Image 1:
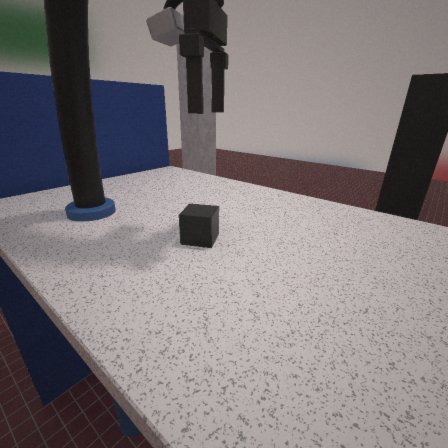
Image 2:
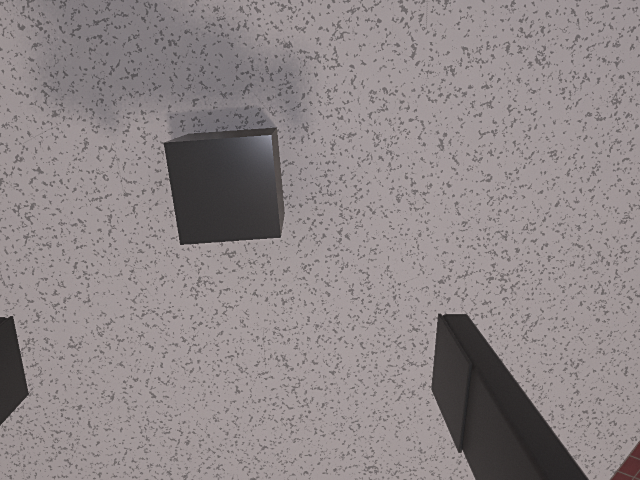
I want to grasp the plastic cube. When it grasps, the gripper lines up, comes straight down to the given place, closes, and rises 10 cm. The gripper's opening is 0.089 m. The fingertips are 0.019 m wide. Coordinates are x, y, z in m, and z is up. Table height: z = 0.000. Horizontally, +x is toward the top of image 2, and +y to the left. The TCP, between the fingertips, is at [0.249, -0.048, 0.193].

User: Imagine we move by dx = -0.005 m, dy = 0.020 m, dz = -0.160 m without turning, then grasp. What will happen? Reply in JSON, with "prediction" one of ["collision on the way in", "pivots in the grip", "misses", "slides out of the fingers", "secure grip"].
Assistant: {"prediction": "secure grip"}

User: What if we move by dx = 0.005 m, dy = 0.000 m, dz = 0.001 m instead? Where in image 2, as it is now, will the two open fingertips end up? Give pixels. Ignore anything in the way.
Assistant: [14, 339] and [437, 335]

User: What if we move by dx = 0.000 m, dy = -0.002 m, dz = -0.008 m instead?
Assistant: [48, 336] and [433, 333]

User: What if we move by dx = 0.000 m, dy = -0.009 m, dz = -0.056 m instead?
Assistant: [147, 264] and [416, 263]

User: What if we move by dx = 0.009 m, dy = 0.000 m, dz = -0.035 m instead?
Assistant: [86, 261] and [404, 261]

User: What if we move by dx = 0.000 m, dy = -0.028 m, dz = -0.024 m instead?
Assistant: [183, 306] and [515, 304]

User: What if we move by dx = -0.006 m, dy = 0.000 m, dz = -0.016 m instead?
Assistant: [62, 344] and [416, 341]

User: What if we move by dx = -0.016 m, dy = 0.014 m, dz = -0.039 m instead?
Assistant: [56, 335] and [350, 332]
